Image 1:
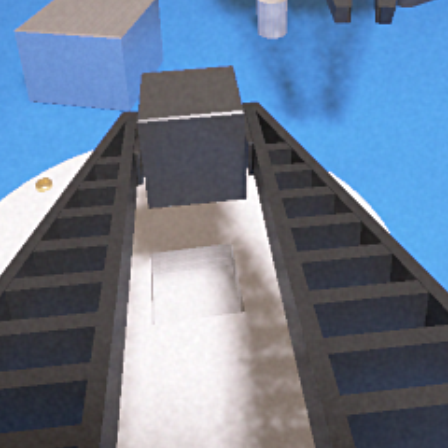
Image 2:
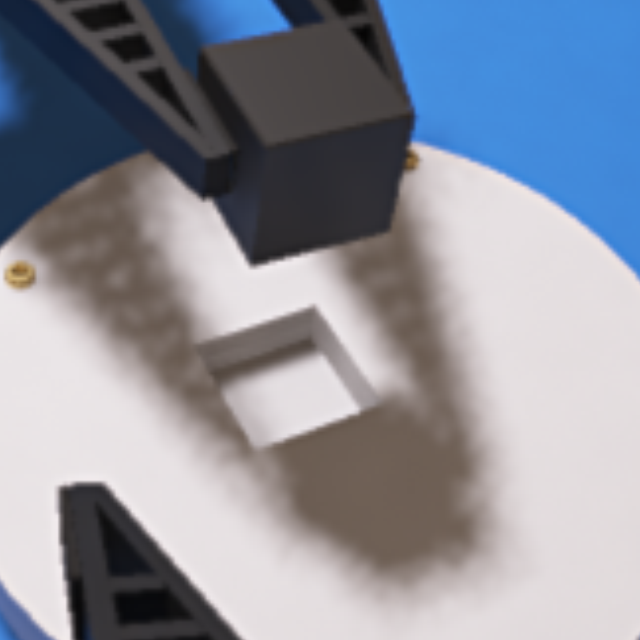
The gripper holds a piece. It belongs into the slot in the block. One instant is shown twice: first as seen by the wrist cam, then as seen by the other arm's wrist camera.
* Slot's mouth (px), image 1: (194, 281)
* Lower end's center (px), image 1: (196, 174)
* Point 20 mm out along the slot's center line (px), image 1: (191, 233)
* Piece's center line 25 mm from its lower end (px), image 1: (189, 94)
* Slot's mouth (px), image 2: (287, 373)
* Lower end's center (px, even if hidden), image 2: (288, 199)
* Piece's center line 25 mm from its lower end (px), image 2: (305, 84)
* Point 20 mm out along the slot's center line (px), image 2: (297, 302)
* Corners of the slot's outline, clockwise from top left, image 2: (192, 345), (315, 304), (383, 402), (255, 449)
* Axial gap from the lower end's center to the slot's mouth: 44 mm
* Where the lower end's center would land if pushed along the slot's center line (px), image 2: (268, 367)
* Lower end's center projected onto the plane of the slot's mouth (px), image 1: (203, 287)
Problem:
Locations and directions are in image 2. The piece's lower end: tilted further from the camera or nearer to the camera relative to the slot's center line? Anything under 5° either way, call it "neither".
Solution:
neither
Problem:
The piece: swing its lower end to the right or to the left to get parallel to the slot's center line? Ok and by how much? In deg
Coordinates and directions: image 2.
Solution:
Right, 2°
